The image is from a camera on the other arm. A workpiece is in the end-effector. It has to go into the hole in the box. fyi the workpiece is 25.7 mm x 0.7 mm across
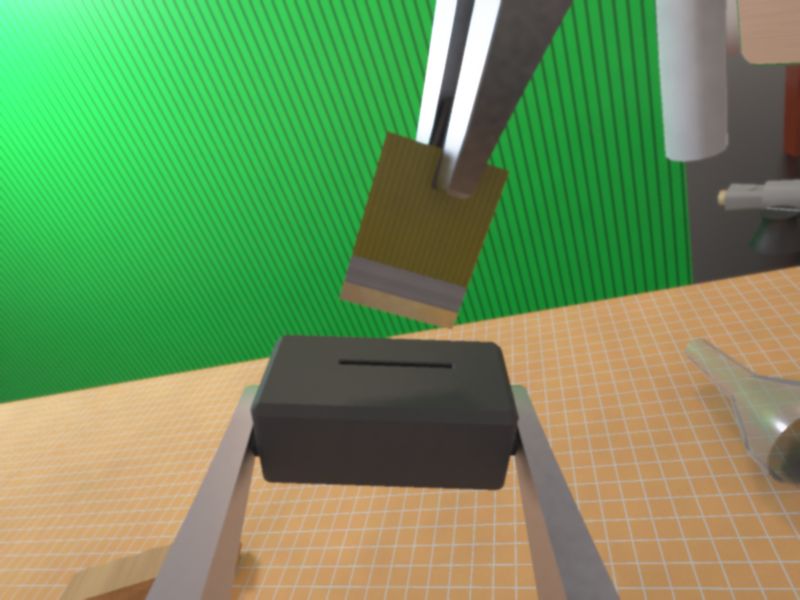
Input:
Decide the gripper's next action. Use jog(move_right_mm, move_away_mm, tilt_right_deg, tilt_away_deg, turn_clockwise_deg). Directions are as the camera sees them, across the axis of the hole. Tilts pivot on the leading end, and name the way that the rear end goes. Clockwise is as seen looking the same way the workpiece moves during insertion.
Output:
jog(0.2, 0.0, -16, -15, 1)
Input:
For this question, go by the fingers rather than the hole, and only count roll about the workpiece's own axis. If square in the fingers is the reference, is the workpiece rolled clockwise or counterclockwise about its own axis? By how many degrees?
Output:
clockwise, 23°
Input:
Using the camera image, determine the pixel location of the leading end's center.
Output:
(396, 313)
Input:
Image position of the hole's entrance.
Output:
(396, 363)
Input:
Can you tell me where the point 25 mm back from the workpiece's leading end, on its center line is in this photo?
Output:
(432, 203)
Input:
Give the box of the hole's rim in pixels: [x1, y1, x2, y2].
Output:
[339, 359, 453, 367]
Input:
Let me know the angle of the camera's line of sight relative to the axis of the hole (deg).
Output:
50°
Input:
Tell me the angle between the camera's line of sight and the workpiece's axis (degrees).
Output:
71°
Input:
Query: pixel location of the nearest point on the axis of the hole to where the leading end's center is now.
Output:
(397, 314)
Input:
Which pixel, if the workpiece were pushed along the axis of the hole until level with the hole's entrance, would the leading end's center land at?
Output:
(395, 363)
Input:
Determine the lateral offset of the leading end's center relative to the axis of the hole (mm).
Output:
0 mm
